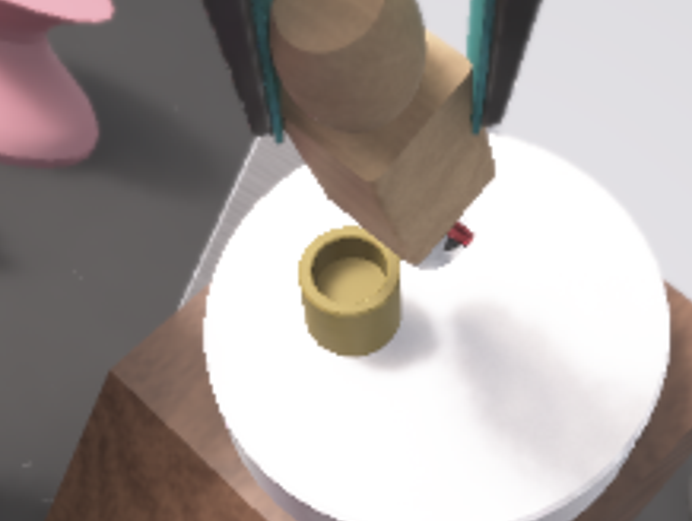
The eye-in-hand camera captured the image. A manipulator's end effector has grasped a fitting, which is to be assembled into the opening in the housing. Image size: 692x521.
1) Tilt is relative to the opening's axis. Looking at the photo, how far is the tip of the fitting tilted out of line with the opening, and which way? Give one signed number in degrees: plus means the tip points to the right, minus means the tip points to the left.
12.8°

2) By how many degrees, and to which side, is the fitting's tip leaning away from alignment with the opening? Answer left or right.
12.8 degrees, right

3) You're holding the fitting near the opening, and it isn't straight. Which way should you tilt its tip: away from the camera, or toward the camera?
toward

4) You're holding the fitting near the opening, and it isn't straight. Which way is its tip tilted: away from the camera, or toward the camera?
away

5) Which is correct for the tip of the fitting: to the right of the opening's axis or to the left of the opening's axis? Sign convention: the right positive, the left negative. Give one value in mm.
12.2

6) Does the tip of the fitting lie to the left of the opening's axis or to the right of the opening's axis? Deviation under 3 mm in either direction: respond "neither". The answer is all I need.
Right

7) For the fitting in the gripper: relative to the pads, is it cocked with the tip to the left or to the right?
Right

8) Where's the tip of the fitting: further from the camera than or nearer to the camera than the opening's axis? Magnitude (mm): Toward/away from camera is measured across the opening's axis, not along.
Further, 3.1 mm

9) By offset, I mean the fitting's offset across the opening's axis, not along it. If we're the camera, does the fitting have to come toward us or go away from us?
toward us
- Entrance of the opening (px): x=349, y=268
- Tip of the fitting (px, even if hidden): x=432, y=235
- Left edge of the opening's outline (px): x=311, y=269
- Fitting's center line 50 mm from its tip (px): x=337, y=17
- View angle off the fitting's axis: 26.7 degrees
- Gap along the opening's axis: 3.3 mm
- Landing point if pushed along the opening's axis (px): x=431, y=249
